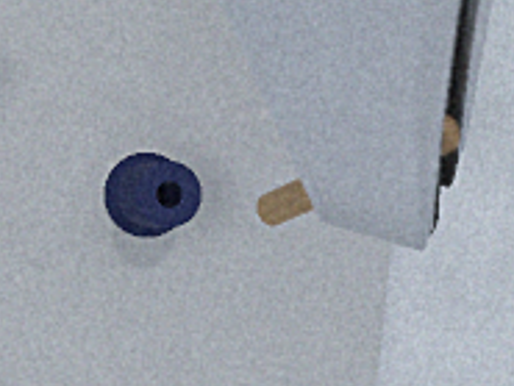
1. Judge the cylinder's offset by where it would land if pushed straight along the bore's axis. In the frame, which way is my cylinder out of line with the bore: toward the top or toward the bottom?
bottom

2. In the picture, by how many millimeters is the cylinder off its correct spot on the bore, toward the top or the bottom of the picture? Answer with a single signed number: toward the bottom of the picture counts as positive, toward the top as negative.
+2.6 mm

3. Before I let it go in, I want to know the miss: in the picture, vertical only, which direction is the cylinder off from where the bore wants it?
Down

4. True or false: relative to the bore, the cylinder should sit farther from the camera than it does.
True

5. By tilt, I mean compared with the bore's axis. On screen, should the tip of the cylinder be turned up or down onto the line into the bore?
up

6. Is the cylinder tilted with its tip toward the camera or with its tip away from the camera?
It's tilted 10.7° with its tip toward the camera.

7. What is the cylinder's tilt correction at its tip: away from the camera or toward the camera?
The tip needs 10.7° away from the camera.
